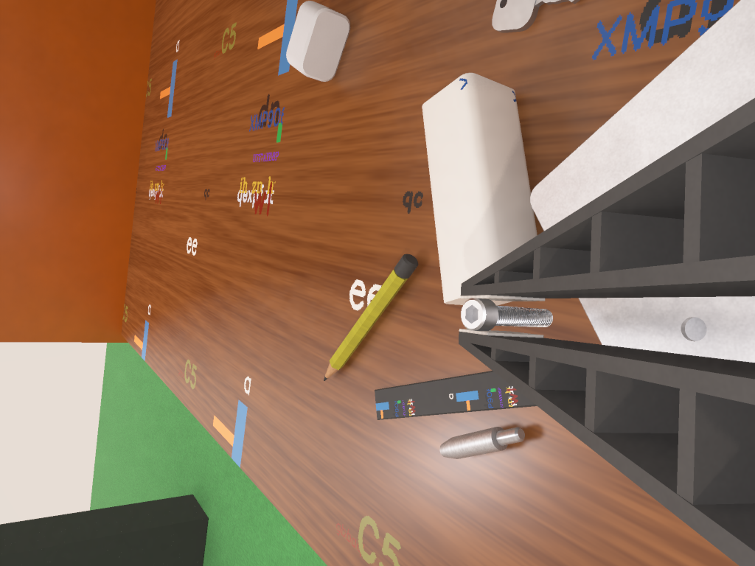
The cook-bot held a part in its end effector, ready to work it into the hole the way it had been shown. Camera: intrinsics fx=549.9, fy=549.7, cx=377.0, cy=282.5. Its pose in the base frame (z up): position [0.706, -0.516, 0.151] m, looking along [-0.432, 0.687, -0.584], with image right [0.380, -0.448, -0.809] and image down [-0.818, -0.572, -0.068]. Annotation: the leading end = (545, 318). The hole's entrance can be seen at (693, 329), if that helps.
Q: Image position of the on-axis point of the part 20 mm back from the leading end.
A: (505, 316)

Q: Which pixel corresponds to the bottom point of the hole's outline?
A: (693, 341)

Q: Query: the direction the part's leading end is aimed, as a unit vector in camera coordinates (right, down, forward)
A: [0.78, 0.07, 0.62]

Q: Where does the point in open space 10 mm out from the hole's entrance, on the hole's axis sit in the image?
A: (674, 328)

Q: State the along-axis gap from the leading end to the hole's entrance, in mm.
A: 1.8

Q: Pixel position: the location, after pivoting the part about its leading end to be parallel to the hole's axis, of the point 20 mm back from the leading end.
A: (503, 316)

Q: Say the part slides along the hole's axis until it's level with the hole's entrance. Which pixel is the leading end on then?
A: (548, 318)

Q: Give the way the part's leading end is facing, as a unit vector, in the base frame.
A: [-0.03, 0.04, -1.00]

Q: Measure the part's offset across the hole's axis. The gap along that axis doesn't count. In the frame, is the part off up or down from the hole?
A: up

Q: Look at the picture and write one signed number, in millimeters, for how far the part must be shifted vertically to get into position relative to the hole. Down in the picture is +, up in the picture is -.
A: +1.2 mm

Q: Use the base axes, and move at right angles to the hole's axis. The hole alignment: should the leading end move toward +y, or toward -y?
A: -y

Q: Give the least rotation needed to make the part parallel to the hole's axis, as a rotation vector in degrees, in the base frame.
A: [-2, -2, 0]

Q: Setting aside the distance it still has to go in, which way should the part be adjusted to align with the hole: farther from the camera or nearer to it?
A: Nearer

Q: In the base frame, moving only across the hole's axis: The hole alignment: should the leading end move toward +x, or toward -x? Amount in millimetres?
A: 25.0 mm +x

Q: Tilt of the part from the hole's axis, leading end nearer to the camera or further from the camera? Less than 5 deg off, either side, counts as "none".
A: none

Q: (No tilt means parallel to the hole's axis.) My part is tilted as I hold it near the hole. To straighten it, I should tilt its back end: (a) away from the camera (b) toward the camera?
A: a

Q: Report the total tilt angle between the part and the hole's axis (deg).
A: 2.8
